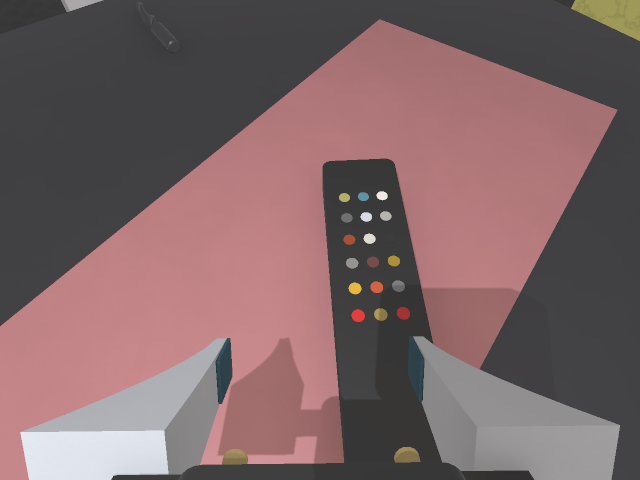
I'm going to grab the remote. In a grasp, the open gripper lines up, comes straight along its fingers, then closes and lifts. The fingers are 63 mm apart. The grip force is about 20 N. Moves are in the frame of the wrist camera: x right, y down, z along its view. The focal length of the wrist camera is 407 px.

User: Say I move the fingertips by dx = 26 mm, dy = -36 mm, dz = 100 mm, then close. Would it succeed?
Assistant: Yes

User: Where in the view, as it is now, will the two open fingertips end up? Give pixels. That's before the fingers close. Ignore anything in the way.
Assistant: (310, 250) and (415, 249)

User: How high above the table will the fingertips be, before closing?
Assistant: 13 mm
